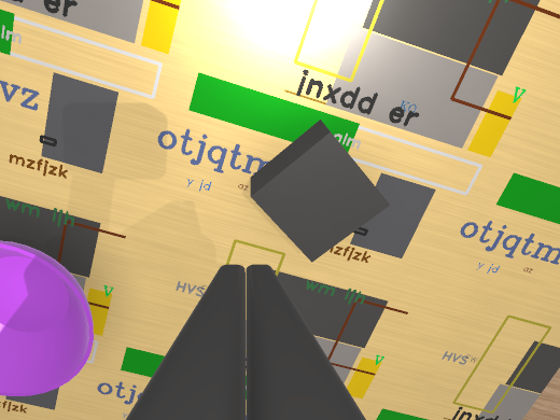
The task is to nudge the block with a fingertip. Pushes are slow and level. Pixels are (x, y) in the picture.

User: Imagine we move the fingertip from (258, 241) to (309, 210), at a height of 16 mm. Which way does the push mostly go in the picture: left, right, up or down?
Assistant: right

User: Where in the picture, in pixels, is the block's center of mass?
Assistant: (316, 190)

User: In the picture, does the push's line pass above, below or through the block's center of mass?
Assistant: Below it

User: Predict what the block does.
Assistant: It slides, and turns counterclockwise by about 20° (seen from above).
